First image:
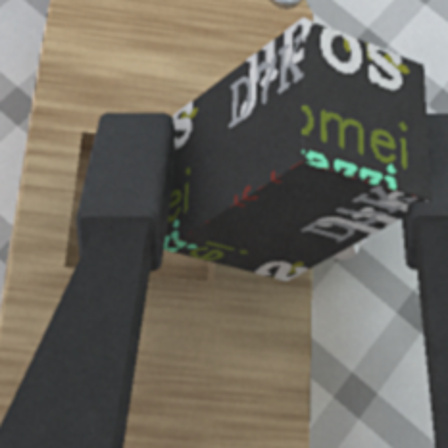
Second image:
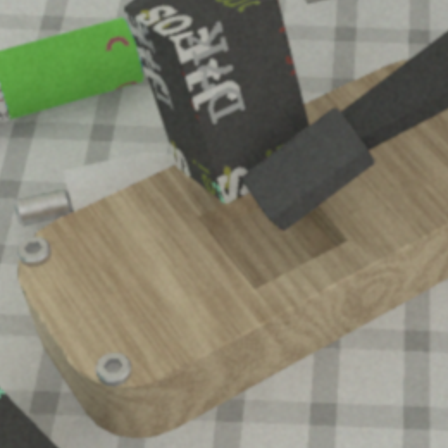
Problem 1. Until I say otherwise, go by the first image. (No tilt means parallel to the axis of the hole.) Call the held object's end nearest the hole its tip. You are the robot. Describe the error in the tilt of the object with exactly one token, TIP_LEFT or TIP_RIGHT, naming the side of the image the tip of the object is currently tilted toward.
TIP_LEFT

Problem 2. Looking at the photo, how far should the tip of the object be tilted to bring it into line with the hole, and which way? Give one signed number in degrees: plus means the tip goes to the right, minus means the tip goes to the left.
20°

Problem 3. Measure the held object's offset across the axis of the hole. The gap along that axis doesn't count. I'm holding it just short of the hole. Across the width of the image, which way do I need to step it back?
To the left.

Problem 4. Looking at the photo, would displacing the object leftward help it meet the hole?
Yes

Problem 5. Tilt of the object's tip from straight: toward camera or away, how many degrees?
Toward, 8°

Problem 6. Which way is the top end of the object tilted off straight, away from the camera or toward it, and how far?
Away from the camera, 8 degrees

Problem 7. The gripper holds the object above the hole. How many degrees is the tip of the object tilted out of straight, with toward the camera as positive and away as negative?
+8°
